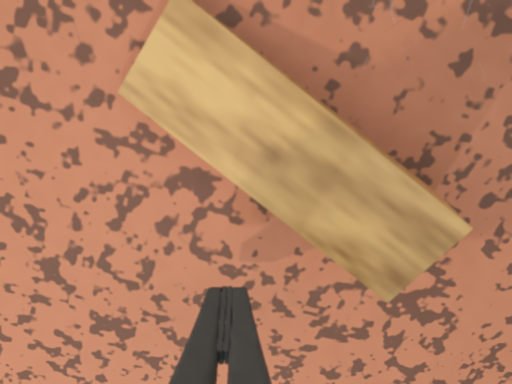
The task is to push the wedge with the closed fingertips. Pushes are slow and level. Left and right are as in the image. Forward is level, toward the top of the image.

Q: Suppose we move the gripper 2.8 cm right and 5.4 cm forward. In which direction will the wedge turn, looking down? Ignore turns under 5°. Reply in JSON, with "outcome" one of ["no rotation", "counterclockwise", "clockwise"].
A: {"outcome": "clockwise"}
